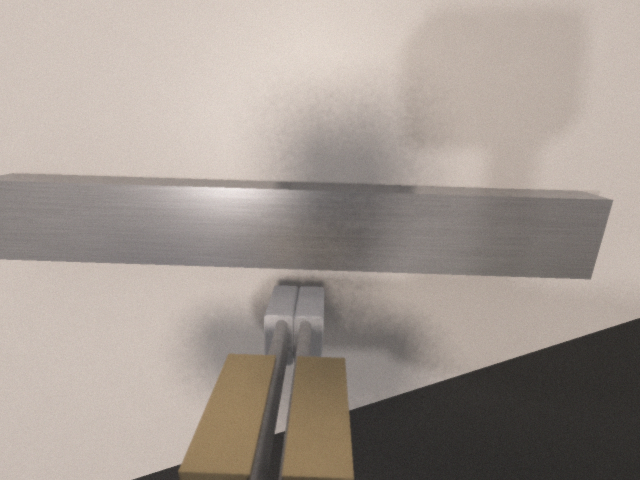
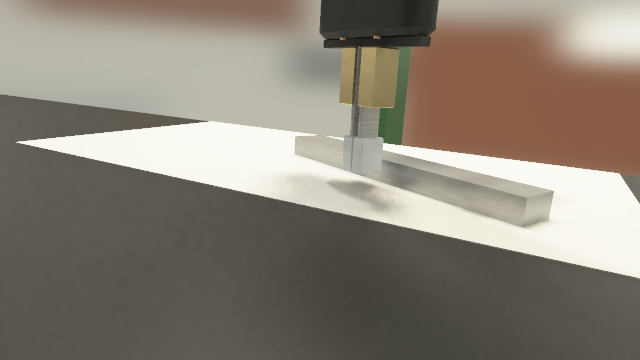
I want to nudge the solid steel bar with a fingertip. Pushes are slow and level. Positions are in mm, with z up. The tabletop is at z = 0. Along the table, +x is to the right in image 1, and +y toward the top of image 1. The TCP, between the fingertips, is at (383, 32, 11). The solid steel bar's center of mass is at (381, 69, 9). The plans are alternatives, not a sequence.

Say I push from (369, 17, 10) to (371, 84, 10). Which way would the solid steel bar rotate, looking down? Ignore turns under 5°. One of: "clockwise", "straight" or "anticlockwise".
clockwise

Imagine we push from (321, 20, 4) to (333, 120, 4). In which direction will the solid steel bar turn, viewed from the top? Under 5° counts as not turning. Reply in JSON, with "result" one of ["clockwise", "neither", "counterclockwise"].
{"result": "clockwise"}

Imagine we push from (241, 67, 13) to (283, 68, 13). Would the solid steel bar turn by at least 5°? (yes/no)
no

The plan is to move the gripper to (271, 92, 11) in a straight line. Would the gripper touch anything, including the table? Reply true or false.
true

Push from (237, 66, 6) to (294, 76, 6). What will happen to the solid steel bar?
It slides along with almost no turn.
